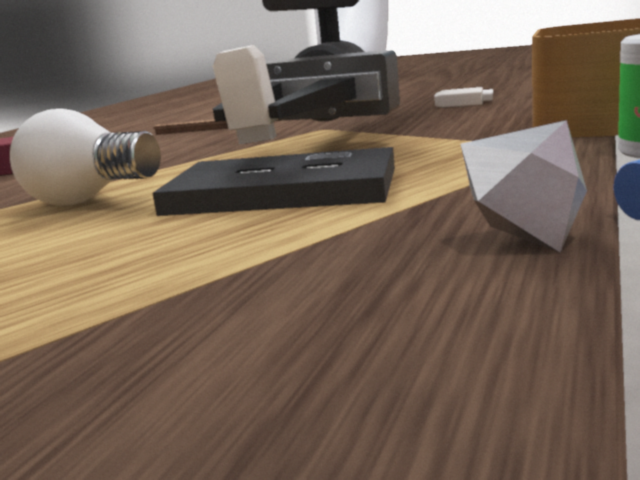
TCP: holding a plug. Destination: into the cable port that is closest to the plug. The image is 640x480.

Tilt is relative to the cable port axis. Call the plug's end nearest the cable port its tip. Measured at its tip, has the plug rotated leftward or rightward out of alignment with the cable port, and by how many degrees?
Rightward, 6°

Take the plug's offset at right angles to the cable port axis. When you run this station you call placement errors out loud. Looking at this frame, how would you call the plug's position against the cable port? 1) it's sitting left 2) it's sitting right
2

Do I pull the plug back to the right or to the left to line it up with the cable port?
left

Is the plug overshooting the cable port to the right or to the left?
right
